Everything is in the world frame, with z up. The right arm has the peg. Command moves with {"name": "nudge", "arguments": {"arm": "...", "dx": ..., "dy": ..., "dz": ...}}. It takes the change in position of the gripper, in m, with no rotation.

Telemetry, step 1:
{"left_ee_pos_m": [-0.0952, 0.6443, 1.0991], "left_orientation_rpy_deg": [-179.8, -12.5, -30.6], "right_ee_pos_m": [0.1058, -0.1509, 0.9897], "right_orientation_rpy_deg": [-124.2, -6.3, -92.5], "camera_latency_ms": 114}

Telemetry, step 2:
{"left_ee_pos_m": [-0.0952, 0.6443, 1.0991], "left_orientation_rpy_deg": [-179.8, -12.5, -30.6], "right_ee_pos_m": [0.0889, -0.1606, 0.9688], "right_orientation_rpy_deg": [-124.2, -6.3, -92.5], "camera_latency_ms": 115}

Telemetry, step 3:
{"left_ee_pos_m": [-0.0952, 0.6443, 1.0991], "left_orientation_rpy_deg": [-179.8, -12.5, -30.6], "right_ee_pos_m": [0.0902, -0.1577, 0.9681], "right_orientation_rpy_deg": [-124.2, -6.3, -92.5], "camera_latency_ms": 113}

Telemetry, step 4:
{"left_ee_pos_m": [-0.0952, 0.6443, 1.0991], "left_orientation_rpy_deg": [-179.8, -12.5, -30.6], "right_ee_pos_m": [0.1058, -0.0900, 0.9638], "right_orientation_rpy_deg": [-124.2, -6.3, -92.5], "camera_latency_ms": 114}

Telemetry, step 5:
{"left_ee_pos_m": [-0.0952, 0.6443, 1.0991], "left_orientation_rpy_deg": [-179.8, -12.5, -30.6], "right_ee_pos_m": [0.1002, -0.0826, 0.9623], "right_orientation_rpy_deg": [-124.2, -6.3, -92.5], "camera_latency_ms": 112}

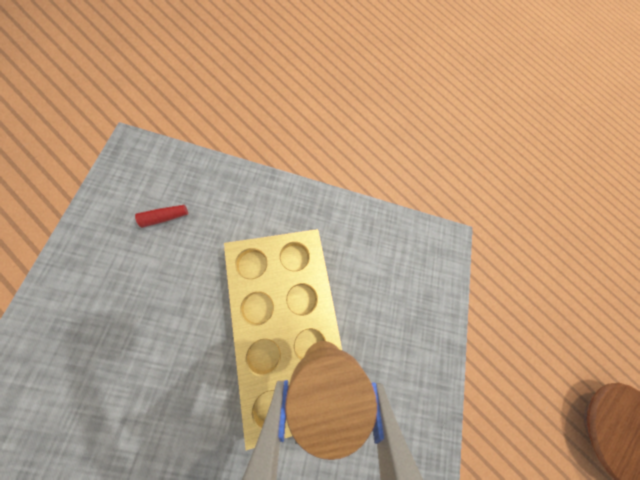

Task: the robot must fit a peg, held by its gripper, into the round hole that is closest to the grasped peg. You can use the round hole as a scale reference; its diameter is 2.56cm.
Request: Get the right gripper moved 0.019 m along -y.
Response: {"name": "nudge", "arguments": {"arm": "right", "dx": 0.0000, "dy": -0.0190, "dz": 0.0000}}
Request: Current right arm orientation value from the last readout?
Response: [-124.2, -6.3, -92.5]
